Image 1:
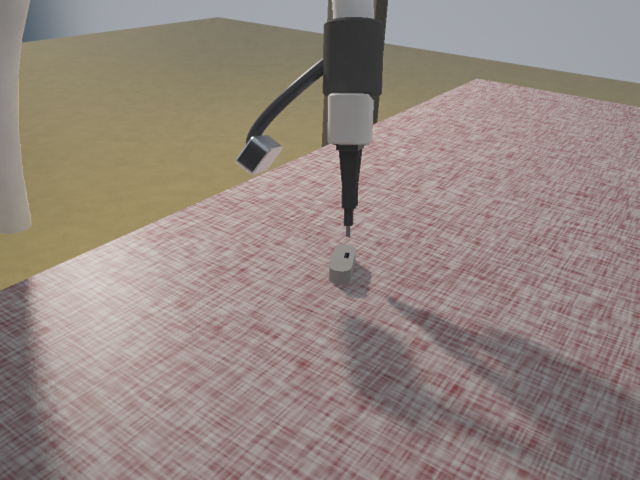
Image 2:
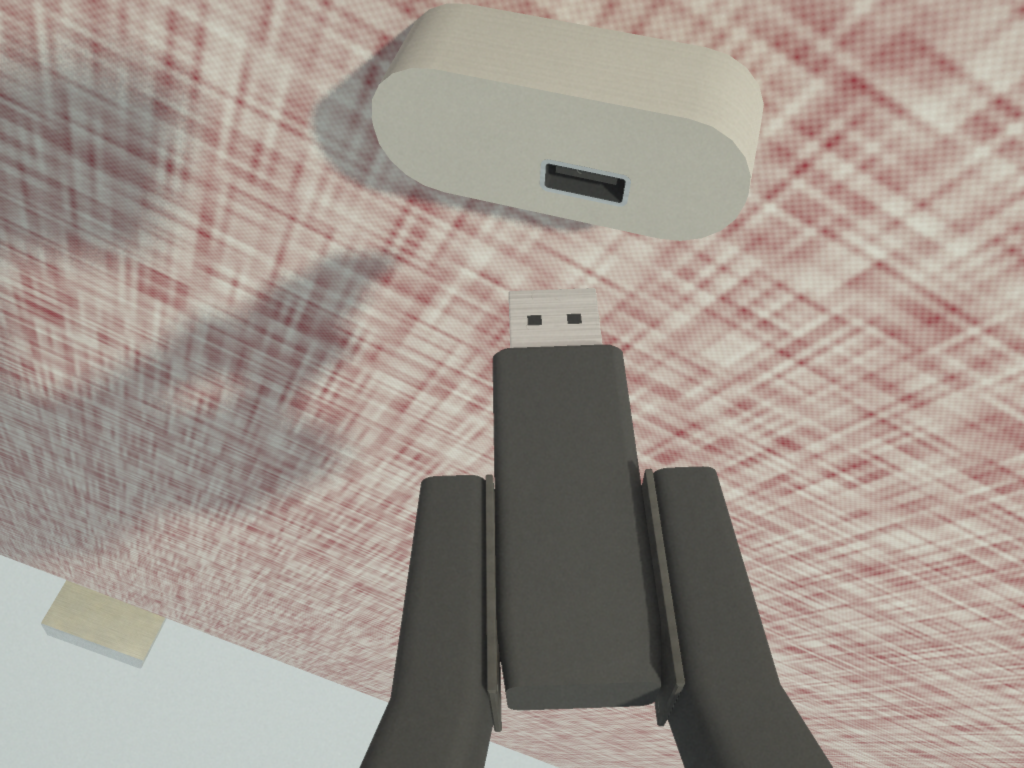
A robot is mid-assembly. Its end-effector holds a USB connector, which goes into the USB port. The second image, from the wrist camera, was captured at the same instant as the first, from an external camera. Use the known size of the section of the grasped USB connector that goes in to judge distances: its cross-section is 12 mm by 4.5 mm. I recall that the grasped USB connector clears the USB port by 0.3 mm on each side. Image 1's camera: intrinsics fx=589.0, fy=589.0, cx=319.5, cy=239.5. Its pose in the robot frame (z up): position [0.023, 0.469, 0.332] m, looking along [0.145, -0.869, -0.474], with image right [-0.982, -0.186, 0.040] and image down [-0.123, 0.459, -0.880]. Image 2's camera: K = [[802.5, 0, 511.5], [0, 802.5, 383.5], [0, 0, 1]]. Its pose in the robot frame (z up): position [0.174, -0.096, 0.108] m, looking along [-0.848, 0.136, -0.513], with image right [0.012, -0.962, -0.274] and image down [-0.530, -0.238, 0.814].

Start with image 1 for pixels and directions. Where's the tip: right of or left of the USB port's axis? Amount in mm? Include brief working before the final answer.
Tip at (348, 236), USB port at (346, 255)
Gap along the axis ≈ 23.4 mm
Pushed straight in, it lands at (346, 255)
Its miss has a component of 0.1 px right
Scale that way ≈ 0.92 px/mm
Offset = 0.1 / 0.92 = 0.1 mm
Final answer: Right, 0.1 mm
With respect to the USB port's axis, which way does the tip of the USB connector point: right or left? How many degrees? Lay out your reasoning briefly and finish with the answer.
Tip at (348, 236)
20 mm back along its center line: (348, 217)
If it were straight, that would be at (349, 219)
The difference has a component of 0.9 px left
At about 0.95 px/mm, that's 0.9 / 0.95 = 0.9 mm
Its back end leans asin(0.9 / 20) = 3° that way, so its tip points right
Final answer: Right, 3 degrees
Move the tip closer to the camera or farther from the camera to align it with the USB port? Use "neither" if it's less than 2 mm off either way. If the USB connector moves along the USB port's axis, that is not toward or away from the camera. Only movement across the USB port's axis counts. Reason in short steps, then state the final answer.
Image 1: tip at (348, 236), USB port at (346, 255)
Image 2: tip at (551, 299), USB port at (584, 183)
Let g be the gap along the axis, d the offset away from image 1's camera, and s the offset to the right in image 1
s ≈ 0.1 mm
In image 1 it looks 20.7 mm out along the axis: 0.87 g + 0.49 d = 20.7
In image 2 it looks 0.8 mm across the axis (right is positive): 0.97 d + 0.26 s = 0.8
Solving: g = 23.3 mm, d = 0.8 mm
Final answer: neither
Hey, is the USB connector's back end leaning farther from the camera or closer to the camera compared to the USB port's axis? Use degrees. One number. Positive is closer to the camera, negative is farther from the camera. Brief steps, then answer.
If it were straight, the USB connector would be seen about 62° from end-on
It's seen about 80° from end-on
Its back end leans 80 - 62 = 18° farther from the camera, so its tip points closer to the camera
Final answer: -18
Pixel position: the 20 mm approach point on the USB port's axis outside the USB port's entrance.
(348, 239)
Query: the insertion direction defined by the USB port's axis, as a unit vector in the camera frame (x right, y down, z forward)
[-0.04, 0.88, 0.47]
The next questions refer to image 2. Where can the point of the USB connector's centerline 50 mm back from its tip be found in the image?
(579, 660)
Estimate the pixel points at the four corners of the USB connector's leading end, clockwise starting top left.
(508, 289), (595, 286), (593, 308), (509, 311)
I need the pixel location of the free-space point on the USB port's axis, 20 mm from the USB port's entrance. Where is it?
(552, 279)
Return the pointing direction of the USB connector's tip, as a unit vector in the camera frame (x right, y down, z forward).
[-0.03, -0.80, 0.60]
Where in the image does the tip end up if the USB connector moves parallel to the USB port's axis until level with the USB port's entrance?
(589, 184)
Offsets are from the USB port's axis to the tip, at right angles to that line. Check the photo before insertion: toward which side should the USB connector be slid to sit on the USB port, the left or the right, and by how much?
The left, 0.8 mm
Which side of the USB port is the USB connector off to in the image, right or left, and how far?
Right, 0.8 mm
